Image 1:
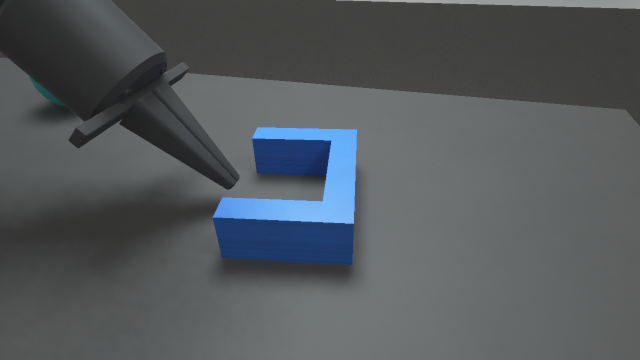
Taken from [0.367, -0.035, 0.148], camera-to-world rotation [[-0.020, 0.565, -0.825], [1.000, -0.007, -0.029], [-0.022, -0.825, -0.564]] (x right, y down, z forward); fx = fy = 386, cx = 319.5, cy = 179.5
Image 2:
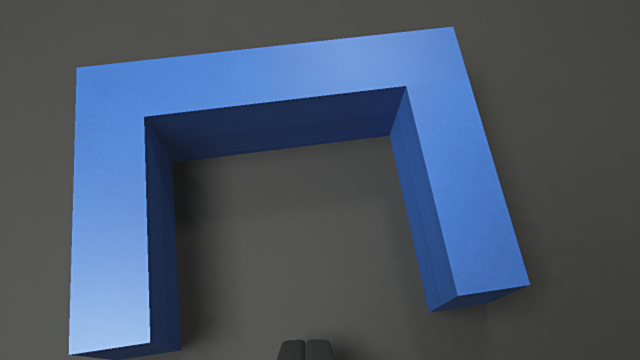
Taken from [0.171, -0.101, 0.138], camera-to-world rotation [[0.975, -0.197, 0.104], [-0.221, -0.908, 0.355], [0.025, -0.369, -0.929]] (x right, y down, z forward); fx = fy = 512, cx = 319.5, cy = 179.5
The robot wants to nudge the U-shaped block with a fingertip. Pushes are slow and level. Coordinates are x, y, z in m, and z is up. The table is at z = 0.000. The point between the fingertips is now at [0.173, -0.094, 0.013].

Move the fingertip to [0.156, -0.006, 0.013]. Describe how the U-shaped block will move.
It slides, and turns clockwise by about 20° (seen from above).

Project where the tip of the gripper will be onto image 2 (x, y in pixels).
[185, 50]

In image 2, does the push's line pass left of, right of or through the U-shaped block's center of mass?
Left of it
